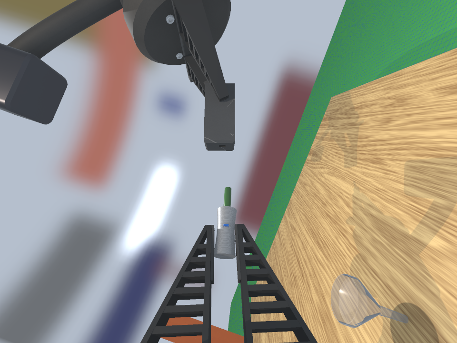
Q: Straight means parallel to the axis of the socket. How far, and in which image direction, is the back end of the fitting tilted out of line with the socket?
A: 3° to the left
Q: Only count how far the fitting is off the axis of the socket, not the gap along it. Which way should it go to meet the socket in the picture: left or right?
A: Left
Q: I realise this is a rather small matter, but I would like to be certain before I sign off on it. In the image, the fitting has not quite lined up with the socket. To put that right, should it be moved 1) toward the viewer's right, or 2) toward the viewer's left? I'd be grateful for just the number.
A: 2
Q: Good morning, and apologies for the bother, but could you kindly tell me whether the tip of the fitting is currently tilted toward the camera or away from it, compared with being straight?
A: Away
